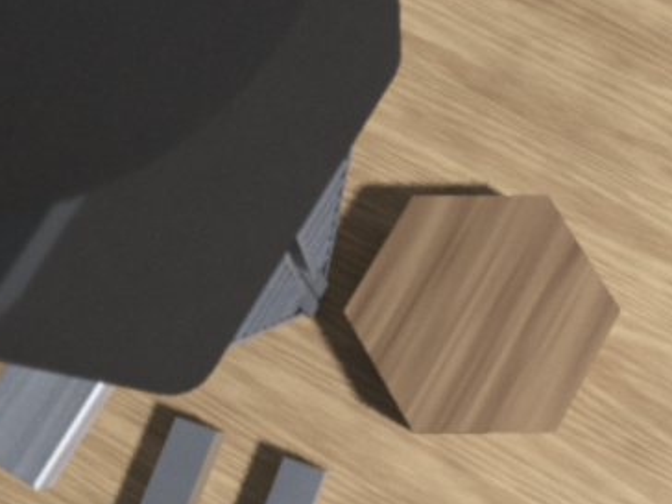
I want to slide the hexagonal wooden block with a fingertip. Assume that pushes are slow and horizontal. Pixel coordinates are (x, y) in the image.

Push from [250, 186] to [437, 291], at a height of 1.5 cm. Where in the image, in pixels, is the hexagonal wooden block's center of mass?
[479, 317]

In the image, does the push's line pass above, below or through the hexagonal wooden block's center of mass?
Through it

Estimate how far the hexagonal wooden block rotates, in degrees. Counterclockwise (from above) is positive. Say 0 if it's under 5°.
0
